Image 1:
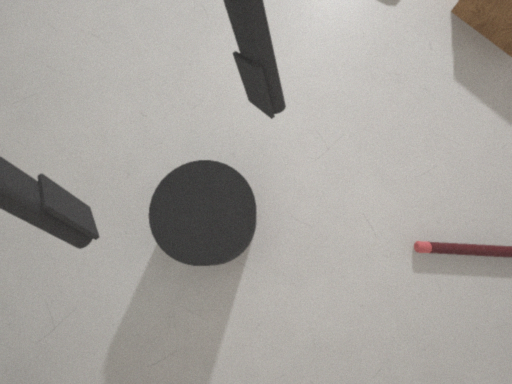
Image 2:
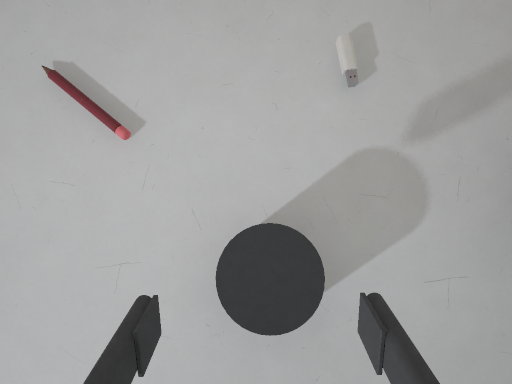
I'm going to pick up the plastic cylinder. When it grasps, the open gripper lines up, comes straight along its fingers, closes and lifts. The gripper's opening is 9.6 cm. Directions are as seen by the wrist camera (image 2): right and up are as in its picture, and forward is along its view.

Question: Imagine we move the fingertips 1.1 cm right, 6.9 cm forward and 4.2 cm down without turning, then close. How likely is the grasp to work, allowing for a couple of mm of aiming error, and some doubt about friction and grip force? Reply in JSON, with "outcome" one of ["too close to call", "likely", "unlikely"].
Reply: {"outcome": "unlikely"}
